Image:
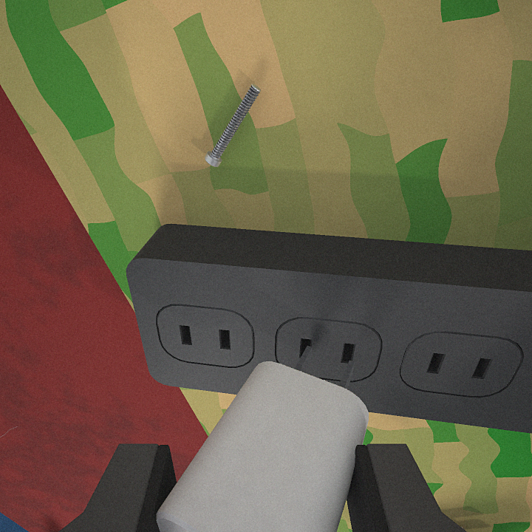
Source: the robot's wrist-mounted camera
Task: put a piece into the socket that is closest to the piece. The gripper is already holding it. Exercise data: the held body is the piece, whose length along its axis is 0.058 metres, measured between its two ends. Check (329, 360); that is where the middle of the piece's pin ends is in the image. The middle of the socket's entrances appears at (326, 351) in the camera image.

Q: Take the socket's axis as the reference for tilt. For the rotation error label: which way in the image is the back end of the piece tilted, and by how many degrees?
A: Left, 18°

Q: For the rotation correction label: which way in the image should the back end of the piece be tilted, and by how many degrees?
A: Right, 18°

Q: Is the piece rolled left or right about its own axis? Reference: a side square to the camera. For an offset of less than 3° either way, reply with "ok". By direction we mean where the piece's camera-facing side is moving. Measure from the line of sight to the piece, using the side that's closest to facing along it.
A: left

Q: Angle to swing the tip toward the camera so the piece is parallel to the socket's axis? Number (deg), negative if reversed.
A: 2

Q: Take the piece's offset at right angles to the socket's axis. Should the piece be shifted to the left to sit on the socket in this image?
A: Yes

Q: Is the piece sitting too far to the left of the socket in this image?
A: No

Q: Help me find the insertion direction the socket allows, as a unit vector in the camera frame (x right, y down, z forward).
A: [0.15, -0.53, 0.83]

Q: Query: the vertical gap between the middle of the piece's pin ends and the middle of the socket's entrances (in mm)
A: 3.6

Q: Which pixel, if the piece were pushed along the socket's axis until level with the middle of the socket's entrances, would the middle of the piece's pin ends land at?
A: (329, 351)

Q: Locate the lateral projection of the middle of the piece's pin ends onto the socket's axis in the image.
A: (326, 360)
